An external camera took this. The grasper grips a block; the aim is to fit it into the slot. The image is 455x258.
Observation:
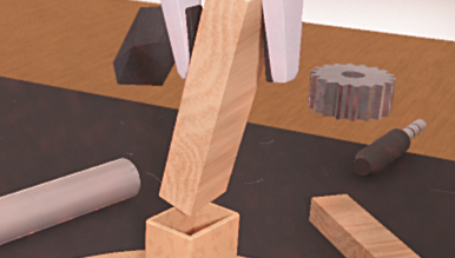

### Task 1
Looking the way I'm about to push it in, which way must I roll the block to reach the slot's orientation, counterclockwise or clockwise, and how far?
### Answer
Clockwise, 3°.
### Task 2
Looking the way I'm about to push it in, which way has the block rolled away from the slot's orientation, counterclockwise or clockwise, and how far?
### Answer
Counterclockwise, 3°.
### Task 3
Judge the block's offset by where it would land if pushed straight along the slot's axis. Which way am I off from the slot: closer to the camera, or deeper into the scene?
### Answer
Closer to the camera.
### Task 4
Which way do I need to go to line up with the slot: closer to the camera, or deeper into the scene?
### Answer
Deeper into the scene.
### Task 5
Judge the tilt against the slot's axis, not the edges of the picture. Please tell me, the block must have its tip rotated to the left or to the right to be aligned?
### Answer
To the right.
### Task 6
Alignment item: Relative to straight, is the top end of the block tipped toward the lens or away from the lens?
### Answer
The top end is tipped 16° toward the lens.
